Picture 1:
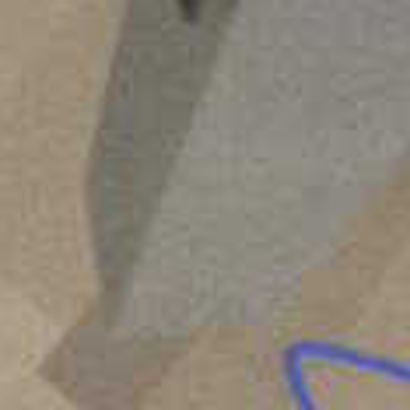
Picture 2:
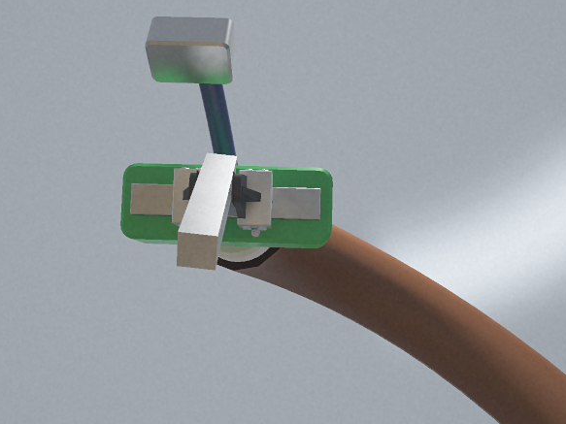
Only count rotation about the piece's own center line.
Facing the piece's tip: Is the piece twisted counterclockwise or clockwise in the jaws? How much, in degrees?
Clockwise, 5.2°
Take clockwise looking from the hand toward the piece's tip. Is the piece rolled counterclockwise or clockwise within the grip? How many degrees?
Counterclockwise, 5.2°
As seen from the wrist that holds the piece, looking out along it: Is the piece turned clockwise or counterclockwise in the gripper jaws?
Counterclockwise
